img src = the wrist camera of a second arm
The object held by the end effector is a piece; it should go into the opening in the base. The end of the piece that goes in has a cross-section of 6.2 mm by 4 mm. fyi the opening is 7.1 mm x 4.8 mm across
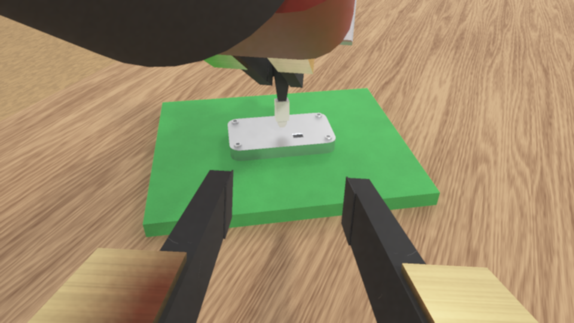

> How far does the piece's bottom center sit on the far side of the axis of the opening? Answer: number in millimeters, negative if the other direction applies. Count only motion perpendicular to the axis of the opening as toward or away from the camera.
3
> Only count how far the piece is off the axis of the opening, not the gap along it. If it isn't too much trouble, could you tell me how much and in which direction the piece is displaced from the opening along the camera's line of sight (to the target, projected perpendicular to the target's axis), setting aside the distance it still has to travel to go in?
3 mm away from the camera
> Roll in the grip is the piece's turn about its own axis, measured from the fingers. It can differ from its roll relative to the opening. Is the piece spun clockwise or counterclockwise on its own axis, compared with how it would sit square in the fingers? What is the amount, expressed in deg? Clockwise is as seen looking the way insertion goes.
Unclear from this view: probably between 3.0° counterclockwise and 52.0° counterclockwise. A closer look or another angle would help.
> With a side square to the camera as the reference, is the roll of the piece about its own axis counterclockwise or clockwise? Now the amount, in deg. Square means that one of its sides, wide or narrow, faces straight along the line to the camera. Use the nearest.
Hard to tell from this view: probably between 27.0° clockwise and 22.0° counterclockwise. A closer look or another angle would help.
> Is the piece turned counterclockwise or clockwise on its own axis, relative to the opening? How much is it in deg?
Can't tell exactly from this view: somewhere between 24.0° clockwise and 25.0° counterclockwise. A closer look or another angle would help.
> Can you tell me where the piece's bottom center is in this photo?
(281, 126)
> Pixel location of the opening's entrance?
(298, 135)
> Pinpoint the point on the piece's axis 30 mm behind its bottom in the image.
(281, 86)
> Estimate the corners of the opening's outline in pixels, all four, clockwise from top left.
(292, 134), (302, 133), (303, 137), (293, 137)
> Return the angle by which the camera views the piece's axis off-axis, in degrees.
61.3°
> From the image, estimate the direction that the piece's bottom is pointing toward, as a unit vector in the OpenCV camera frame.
[-0.01, 0.83, 0.55]
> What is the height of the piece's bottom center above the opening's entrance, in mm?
5 mm
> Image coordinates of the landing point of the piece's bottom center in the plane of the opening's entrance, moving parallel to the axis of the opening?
(281, 132)
